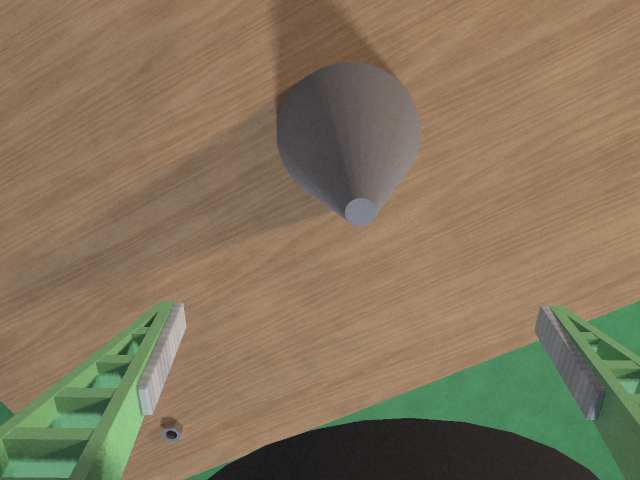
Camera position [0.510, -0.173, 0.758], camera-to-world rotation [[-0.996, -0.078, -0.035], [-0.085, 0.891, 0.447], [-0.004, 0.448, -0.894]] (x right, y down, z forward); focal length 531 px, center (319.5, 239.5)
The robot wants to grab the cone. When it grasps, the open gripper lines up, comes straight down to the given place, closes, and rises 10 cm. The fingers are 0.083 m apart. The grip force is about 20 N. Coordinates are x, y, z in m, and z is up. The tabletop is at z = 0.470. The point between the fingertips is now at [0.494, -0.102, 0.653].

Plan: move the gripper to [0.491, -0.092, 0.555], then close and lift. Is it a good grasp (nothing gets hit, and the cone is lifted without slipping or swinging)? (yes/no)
yes
